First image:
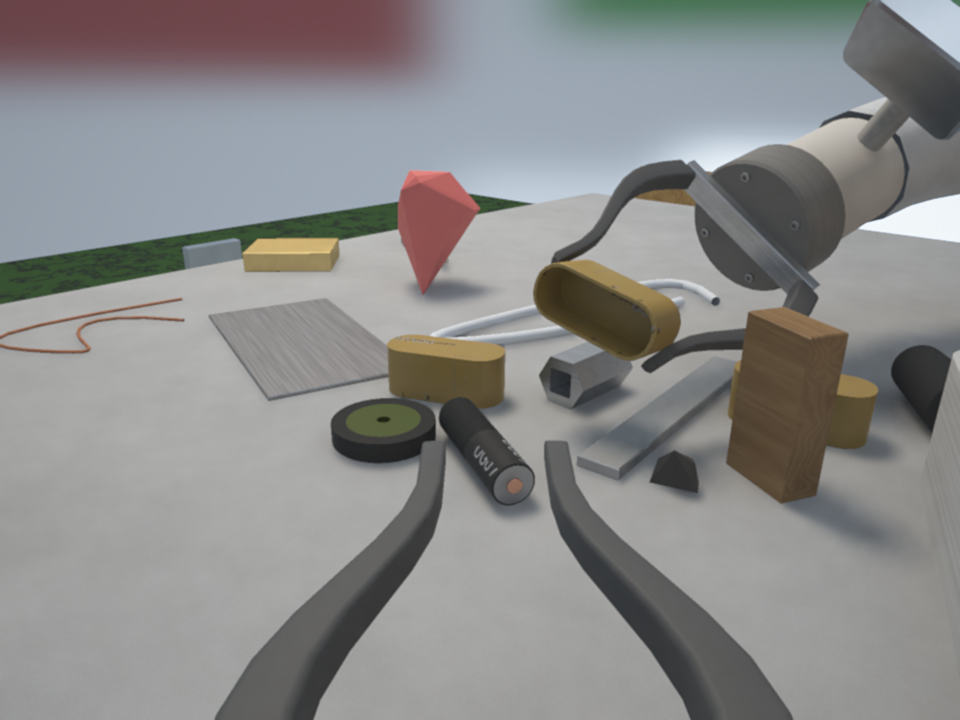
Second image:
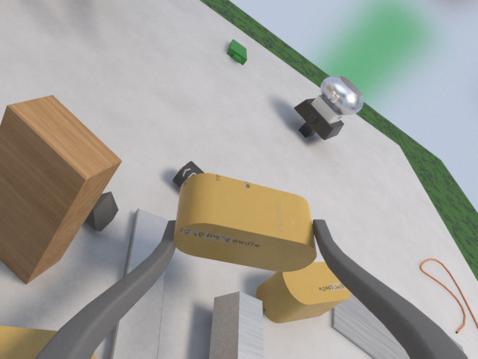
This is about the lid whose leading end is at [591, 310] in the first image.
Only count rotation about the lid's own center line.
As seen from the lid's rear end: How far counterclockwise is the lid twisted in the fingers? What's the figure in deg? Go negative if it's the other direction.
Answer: -22

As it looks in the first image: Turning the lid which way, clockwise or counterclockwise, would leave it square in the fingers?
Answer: clockwise

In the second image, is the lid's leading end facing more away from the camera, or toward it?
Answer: away

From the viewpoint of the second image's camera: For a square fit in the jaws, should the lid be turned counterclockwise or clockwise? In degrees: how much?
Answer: 22° counterclockwise

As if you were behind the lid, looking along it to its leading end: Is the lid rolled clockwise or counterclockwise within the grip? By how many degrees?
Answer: 22° clockwise
